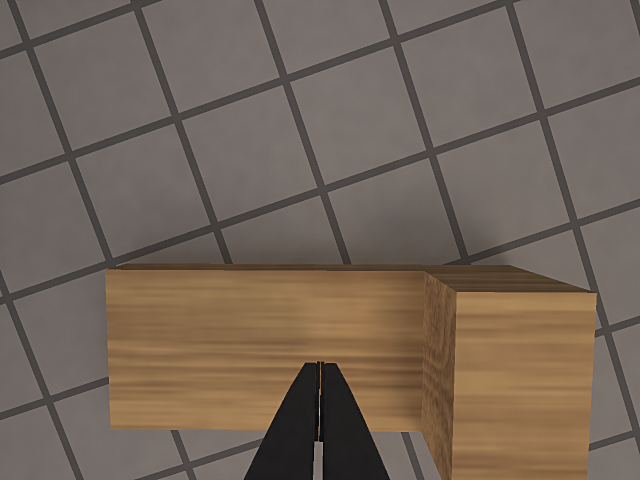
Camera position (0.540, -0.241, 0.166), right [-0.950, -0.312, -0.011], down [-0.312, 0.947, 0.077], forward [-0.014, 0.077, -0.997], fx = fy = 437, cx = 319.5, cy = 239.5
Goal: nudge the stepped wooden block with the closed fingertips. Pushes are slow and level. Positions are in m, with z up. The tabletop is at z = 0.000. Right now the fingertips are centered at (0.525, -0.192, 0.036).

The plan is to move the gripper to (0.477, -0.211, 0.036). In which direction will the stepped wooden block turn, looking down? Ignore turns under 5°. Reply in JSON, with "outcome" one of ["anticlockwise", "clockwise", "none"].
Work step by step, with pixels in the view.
The push goes from (320, 374) to (487, 366).
In the view, it goes mostly right.
The center of mass is at (372, 353). Projected to the push's height, it's at (378, 373).
The push's line passes through the center of mass.
Pushing right, through the center of mass, slides it with almost no turn.
Answer: {"outcome": "none"}

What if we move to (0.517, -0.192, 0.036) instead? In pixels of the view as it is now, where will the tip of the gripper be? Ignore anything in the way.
(343, 381)

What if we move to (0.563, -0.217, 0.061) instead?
(201, 273)

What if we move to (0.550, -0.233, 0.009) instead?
(291, 220)

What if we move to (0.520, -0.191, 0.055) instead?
(336, 413)
